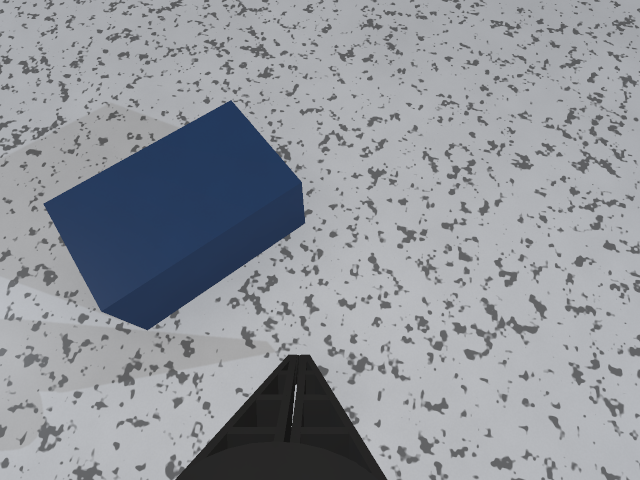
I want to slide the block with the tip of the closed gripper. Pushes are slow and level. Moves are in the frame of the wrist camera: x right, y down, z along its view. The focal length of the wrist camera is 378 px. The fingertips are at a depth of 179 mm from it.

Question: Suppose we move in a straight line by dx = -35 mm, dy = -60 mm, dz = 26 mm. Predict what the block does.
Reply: It slides, and turns counterclockwise by about 10° (seen from above).

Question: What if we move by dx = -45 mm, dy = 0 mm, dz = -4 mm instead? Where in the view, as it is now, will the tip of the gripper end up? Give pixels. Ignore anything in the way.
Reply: [200, 361]

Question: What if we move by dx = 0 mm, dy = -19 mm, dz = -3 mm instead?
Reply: [298, 320]

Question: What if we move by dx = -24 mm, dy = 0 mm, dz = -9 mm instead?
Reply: [245, 365]
